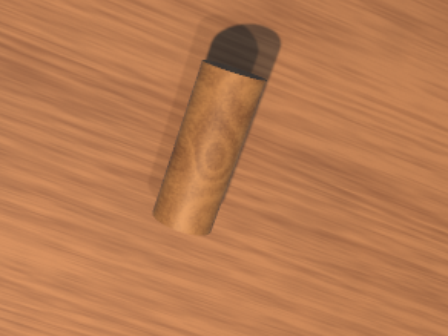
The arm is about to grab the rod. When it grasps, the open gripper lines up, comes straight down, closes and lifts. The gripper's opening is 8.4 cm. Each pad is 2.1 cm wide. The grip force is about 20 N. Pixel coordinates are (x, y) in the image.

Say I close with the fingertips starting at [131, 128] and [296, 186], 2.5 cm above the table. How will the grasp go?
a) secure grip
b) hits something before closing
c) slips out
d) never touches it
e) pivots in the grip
c
